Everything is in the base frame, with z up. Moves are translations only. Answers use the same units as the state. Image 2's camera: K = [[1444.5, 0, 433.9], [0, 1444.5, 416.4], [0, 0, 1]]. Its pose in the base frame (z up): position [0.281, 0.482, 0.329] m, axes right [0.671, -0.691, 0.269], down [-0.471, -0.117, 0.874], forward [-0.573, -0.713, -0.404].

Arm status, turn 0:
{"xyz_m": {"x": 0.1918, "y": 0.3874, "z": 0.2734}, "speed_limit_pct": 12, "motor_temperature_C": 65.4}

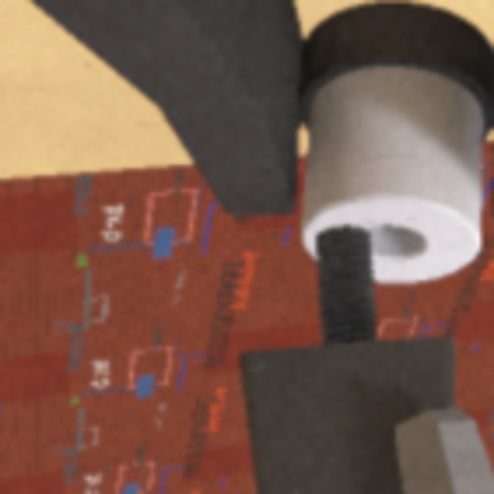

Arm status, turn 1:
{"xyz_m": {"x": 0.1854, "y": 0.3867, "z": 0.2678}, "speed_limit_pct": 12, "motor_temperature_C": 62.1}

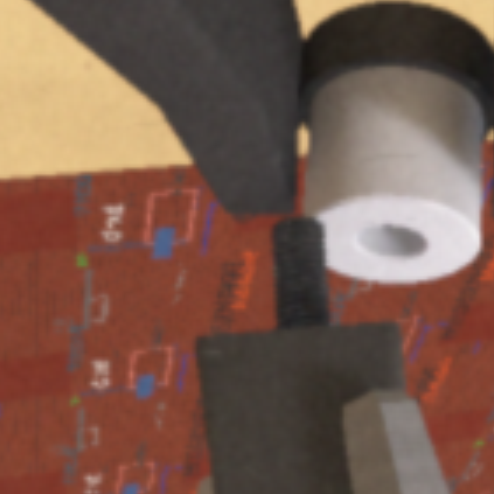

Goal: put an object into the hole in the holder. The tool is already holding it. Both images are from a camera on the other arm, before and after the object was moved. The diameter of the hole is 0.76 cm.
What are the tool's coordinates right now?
{"x": 0.1854, "y": 0.3867, "z": 0.2678}
